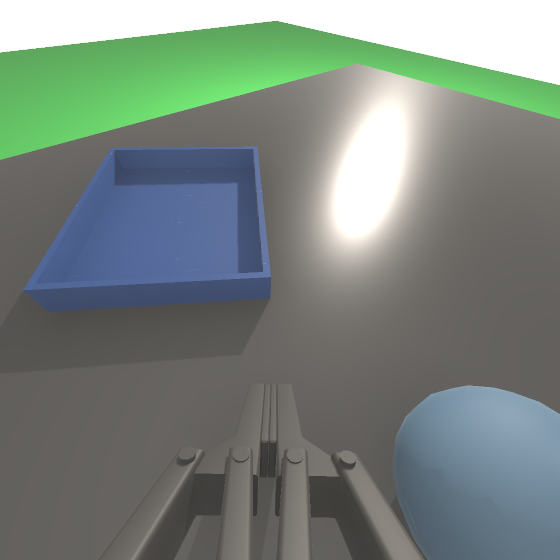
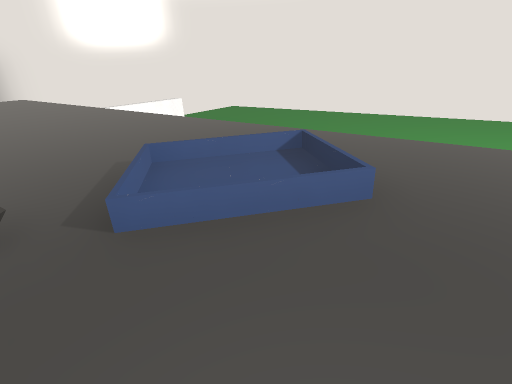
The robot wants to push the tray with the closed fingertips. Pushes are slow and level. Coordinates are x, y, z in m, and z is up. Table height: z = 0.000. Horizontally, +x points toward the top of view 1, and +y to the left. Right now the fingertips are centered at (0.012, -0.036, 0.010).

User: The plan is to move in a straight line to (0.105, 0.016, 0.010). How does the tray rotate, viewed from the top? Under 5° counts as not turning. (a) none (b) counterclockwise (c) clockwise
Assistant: a

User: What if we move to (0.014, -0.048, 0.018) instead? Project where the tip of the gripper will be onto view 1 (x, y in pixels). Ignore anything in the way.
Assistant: (300, 388)

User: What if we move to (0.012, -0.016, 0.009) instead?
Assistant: (225, 398)

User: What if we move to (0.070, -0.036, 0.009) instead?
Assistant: (272, 293)

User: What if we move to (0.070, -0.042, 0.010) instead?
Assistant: (282, 292)
